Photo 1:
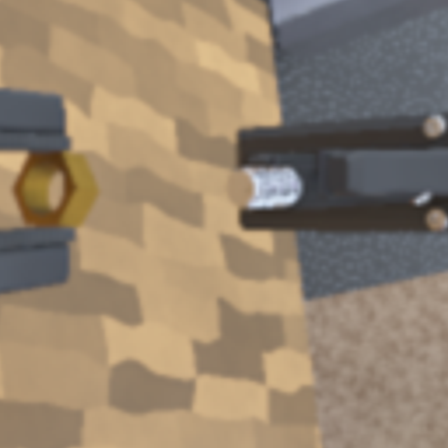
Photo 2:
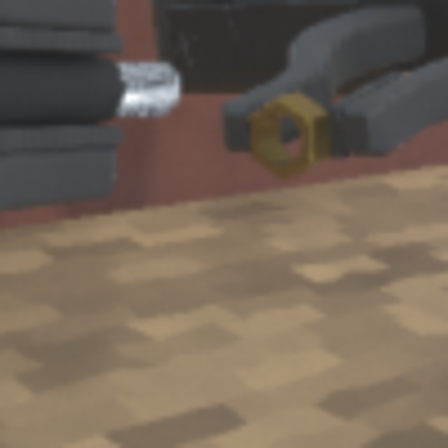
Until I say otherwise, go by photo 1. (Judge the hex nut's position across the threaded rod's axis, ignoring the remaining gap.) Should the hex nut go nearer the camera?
Yes
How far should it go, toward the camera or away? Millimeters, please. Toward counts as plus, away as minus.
+6.5 mm
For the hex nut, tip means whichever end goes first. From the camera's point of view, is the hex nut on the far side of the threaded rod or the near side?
The far side
